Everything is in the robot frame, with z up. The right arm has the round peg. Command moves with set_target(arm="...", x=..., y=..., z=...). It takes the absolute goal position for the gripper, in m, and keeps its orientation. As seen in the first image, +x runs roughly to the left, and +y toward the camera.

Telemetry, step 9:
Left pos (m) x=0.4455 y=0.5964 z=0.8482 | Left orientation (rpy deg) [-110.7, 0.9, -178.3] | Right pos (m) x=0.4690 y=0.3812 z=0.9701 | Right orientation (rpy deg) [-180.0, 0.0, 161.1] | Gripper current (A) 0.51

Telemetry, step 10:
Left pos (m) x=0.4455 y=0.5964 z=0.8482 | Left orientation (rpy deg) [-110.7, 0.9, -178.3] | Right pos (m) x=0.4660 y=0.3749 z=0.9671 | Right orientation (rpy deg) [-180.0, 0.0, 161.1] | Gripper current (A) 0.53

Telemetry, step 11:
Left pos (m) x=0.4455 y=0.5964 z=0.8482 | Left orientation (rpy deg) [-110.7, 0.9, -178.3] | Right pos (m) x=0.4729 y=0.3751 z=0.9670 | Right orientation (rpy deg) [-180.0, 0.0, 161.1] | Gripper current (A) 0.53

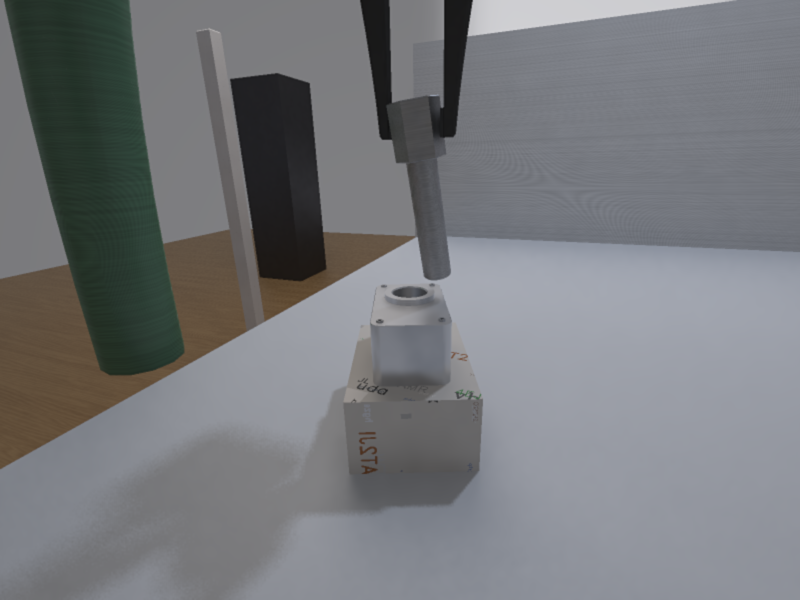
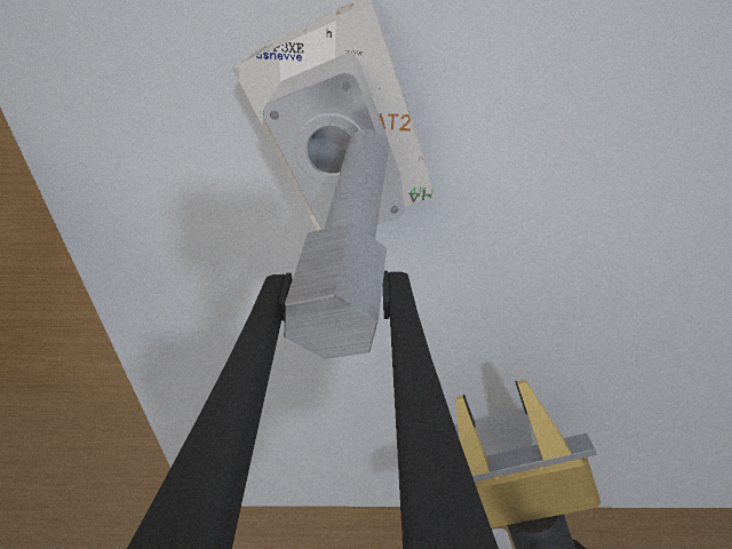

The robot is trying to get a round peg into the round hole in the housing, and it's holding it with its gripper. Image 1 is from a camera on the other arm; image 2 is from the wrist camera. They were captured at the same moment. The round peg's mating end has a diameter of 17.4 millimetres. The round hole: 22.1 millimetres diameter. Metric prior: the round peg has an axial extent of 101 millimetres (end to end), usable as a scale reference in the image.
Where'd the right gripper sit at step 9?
x=0.4690 y=0.3812 z=0.9701

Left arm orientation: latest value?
[-110.7, 0.9, -178.3]

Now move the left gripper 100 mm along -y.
set_target(arm="left", x=0.4455, y=0.4964, z=0.8482)
